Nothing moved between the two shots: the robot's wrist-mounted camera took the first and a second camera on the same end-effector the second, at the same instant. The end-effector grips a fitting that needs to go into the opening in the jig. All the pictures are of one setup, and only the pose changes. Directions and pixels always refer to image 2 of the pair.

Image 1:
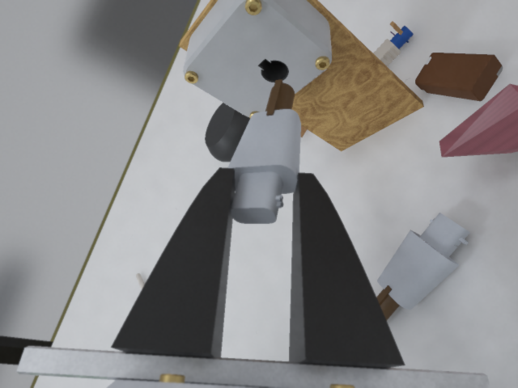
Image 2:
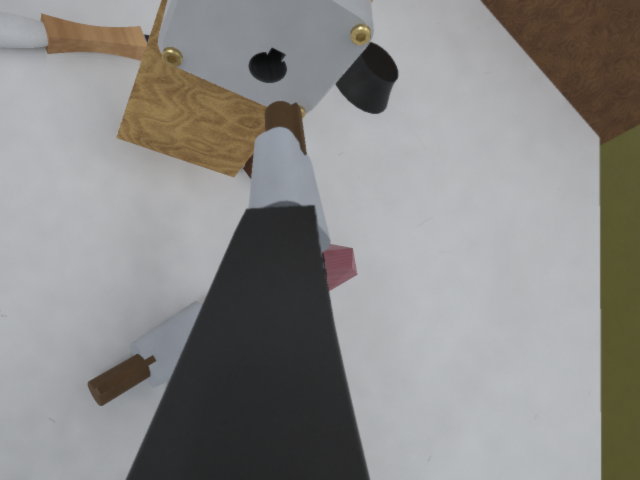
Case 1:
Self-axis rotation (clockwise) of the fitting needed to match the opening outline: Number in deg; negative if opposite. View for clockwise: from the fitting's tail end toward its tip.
-32

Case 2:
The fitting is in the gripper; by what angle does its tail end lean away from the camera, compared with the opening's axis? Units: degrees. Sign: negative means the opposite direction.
-10

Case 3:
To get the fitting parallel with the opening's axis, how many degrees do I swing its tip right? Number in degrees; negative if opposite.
5

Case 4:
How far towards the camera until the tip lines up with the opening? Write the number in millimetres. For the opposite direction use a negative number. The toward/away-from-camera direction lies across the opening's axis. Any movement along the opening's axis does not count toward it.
2.6
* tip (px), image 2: [280, 113]

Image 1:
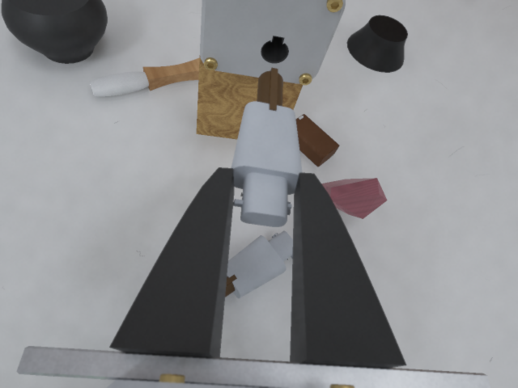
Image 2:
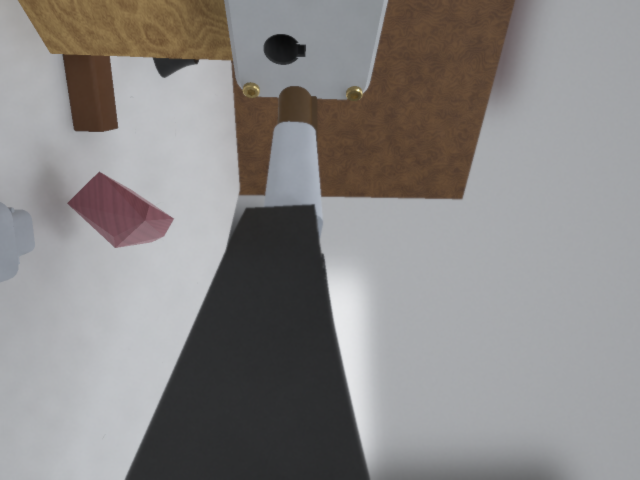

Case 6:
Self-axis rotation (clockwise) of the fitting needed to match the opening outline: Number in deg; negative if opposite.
-2

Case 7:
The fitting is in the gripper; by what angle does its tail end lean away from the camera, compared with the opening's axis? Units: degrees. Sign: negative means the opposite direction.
-2

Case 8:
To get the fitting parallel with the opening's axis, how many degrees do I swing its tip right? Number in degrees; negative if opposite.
-1

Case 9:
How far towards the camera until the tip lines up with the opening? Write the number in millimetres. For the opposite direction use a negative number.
-2.9
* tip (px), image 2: [295, 97]
